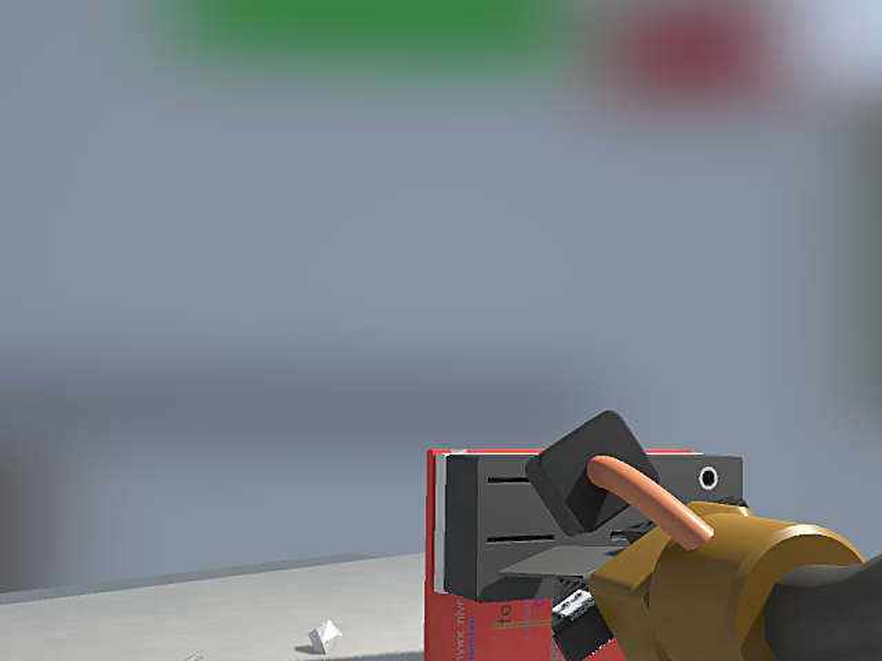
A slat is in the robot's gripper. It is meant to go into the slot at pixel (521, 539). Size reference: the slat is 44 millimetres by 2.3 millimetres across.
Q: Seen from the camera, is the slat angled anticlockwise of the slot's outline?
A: Yes
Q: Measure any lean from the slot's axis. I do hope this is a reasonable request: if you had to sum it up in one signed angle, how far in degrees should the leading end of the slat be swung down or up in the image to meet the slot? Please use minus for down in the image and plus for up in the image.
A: +6°
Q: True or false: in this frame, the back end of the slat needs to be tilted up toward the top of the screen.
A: False
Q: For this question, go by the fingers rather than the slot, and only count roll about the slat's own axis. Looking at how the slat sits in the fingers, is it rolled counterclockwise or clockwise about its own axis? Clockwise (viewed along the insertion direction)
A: clockwise
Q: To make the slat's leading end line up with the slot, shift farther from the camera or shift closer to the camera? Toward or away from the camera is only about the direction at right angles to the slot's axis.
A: closer
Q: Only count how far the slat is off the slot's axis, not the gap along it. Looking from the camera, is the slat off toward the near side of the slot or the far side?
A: Far side
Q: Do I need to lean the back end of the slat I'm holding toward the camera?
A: Yes.
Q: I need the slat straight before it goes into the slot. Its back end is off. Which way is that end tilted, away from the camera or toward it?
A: Away from the camera.
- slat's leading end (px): x=527, y=560
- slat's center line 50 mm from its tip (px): x=581, y=562
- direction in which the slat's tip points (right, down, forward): [-0.51, 0.15, 0.84]
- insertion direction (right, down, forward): [-0.45, 0.06, 0.89]
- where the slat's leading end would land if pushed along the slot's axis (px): x=523, y=559
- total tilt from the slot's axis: 7°
